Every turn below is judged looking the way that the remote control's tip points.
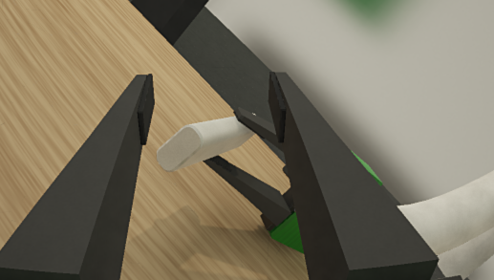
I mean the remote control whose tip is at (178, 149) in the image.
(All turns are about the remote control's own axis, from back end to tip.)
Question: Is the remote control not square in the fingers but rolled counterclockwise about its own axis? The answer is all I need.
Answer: Yes
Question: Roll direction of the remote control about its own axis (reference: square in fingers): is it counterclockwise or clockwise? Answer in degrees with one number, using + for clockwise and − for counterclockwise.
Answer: -6
